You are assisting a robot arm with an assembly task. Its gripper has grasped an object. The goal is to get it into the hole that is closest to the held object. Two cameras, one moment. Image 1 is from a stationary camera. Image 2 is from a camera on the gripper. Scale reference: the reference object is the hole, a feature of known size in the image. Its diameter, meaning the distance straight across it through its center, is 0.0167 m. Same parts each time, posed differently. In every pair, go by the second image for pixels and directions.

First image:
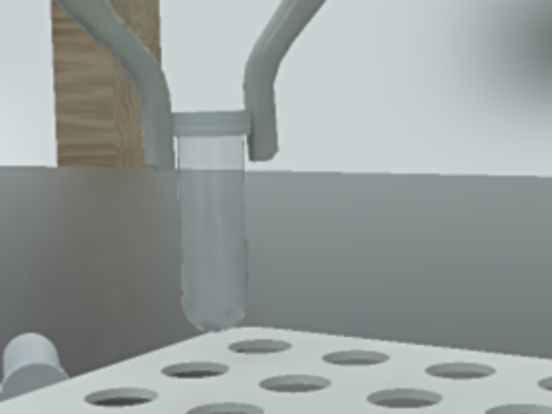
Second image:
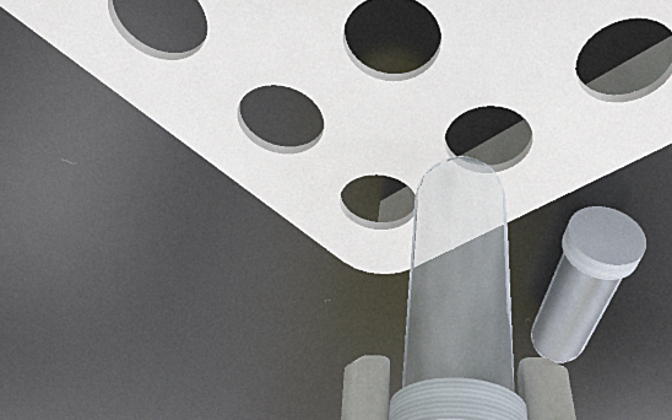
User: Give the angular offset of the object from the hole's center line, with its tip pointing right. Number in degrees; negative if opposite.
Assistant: 1
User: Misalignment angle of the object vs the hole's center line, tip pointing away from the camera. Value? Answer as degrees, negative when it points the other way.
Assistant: -2
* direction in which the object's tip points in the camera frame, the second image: [0.08, -0.78, 0.62]

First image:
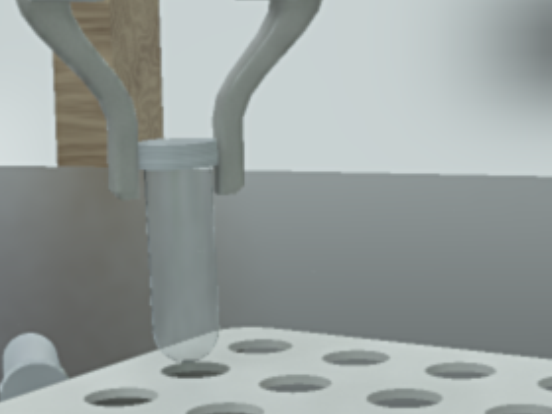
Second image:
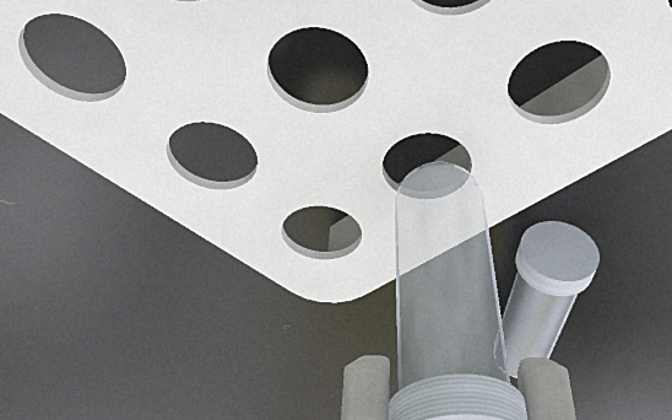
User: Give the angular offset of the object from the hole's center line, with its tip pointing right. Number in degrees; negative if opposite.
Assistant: -1
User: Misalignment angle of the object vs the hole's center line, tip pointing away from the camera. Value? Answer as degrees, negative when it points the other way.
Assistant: 0
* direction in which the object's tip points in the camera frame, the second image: [0.00, -0.75, 0.66]

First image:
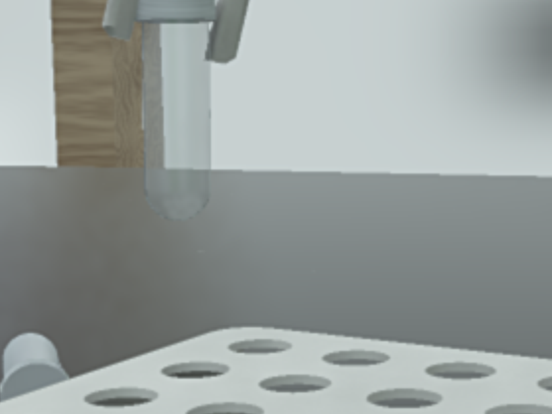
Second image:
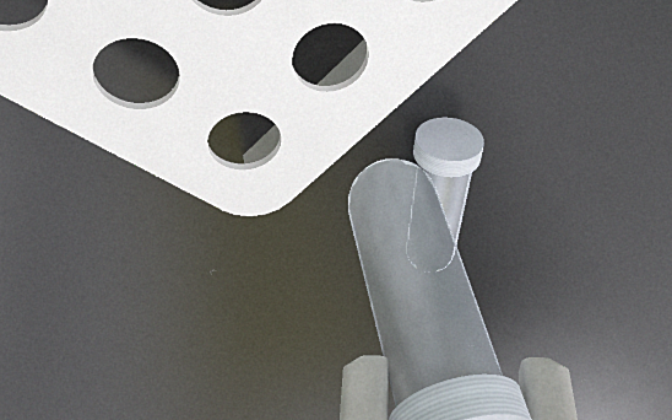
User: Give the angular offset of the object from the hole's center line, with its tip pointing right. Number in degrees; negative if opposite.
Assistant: 2
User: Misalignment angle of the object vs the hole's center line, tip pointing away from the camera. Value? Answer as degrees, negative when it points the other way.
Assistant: -3
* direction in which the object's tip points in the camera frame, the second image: [-0.21, -0.76, 0.61]

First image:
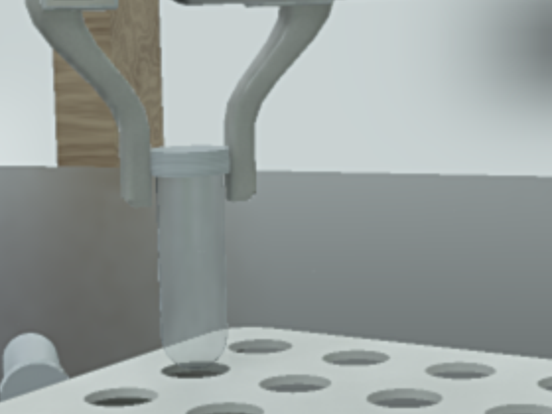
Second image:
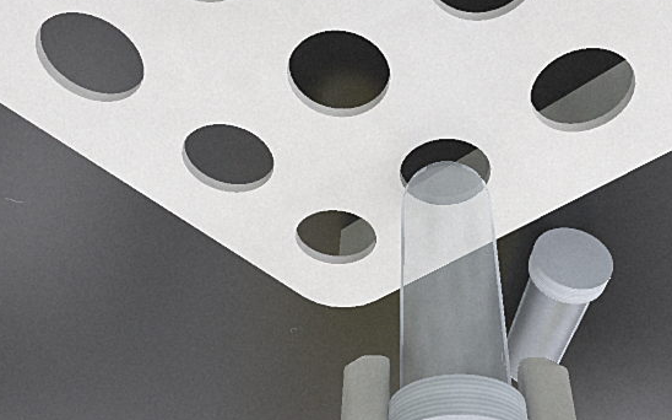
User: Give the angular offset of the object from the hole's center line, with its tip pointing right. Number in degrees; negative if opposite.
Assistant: 0
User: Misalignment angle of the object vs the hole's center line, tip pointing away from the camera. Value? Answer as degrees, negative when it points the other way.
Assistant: 0
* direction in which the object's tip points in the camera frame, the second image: [0.03, -0.75, 0.66]
